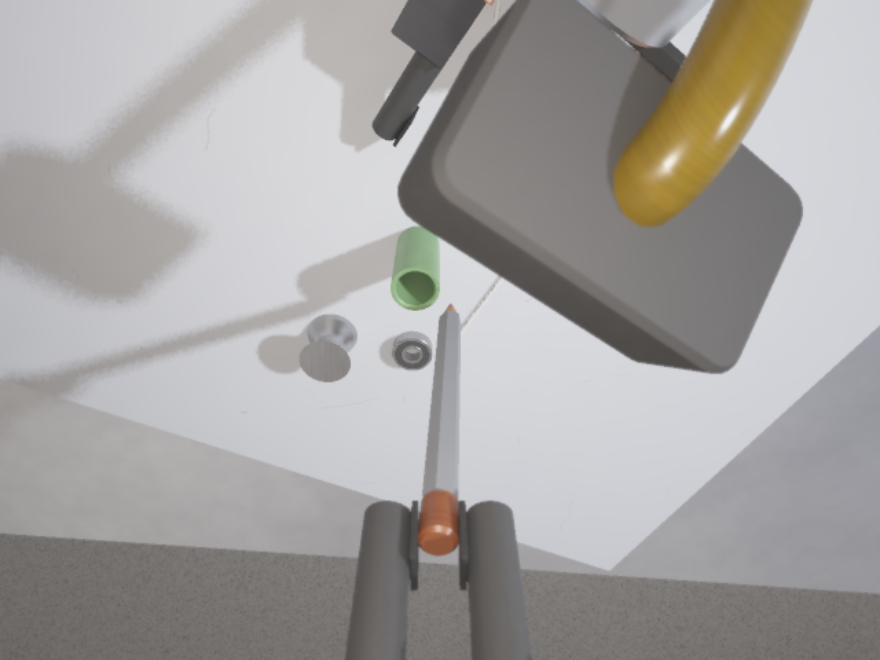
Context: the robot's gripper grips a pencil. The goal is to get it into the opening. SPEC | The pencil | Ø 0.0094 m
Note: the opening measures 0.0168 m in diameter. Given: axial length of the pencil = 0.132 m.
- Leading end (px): [451, 304]
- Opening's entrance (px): [415, 289]
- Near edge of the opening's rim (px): [415, 272]
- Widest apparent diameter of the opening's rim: 39 px
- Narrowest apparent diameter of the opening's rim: 33 px
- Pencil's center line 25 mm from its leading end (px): [449, 329]
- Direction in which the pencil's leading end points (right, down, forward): [0.04, -0.44, 0.90]
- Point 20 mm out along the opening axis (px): [413, 314]
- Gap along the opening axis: 1.7 mm
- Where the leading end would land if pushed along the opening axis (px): [450, 302]
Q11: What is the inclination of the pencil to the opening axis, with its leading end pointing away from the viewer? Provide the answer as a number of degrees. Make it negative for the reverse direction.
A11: 7
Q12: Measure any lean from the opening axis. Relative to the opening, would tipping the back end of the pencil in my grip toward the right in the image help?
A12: Yes
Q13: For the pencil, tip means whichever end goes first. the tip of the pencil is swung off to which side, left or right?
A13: right
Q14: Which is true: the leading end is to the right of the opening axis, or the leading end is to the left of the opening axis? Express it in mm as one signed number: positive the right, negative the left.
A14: 15.7
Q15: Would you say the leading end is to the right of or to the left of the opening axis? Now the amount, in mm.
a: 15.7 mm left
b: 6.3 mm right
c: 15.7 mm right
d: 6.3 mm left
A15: c
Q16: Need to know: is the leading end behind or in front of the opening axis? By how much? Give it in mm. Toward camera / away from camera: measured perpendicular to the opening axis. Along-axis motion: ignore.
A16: 5.9 mm behind
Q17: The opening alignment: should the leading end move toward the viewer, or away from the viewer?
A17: Toward
